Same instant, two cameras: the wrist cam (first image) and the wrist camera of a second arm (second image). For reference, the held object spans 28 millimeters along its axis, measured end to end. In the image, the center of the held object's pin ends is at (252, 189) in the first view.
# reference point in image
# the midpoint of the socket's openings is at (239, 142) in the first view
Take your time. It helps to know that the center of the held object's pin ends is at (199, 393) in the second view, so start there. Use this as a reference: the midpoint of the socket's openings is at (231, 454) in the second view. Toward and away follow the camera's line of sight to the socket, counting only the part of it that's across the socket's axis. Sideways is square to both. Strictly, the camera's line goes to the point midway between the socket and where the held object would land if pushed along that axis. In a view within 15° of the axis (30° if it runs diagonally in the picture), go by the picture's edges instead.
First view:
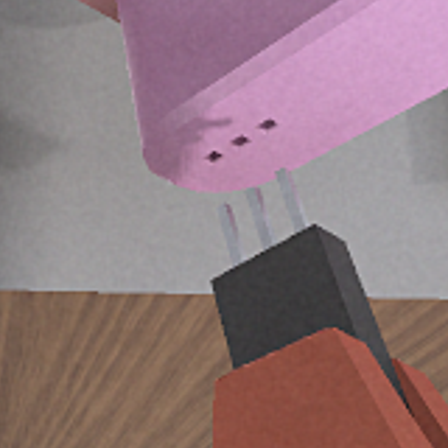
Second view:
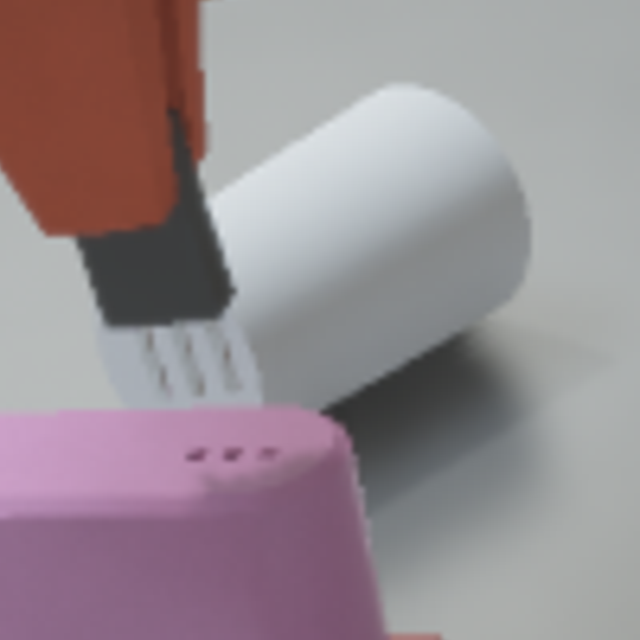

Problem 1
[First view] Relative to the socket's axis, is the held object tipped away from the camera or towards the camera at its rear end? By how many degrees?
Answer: 4.8° towards
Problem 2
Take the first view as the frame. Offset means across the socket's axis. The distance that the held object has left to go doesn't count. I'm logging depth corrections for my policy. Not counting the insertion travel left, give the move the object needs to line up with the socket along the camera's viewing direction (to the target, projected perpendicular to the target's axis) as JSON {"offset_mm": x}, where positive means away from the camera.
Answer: {"offset_mm": 2.1}
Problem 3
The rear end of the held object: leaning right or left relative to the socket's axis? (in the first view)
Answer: right
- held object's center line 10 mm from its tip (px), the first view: (279, 272)
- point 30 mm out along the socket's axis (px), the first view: (306, 415)
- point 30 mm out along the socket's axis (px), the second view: (168, 159)
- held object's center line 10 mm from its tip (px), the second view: (167, 299)
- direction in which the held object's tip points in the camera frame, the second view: [0.28, 0.81, 0.52]
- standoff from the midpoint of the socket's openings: 7.4 mm
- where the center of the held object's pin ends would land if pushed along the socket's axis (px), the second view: (214, 463)
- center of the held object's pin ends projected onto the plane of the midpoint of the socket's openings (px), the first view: (237, 131)
